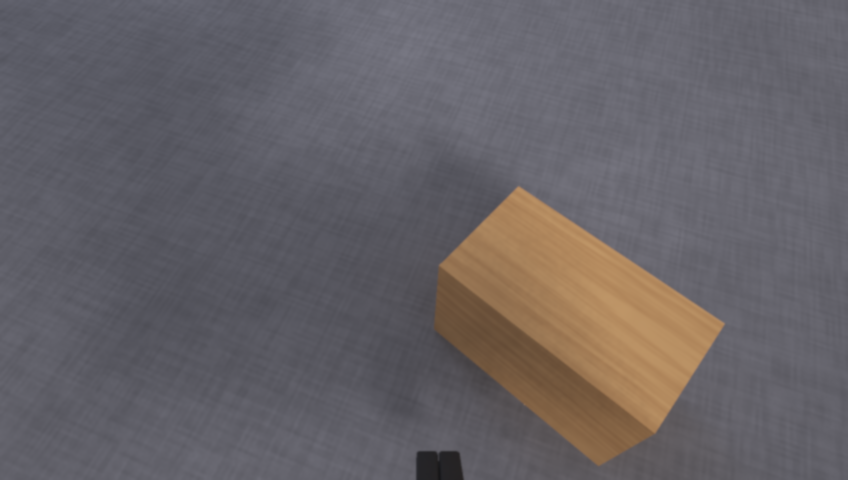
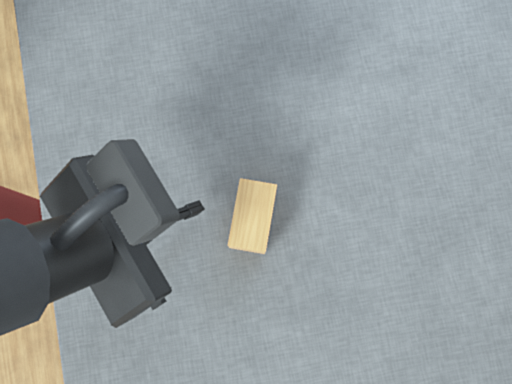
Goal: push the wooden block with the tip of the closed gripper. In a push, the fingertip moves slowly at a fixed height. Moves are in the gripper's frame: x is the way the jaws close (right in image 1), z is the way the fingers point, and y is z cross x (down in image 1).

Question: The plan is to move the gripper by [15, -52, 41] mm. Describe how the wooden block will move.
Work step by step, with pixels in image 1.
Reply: The push goes from [437, 474] to [481, 253].
In image 1, it goes mostly up.
The center of mass is at [558, 326].
The push's line passes left of the center of mass.
Pushing up, left of the center of mass, turns it clockwise.
Answer: It slides, and turns clockwise by about 35° (seen from above).
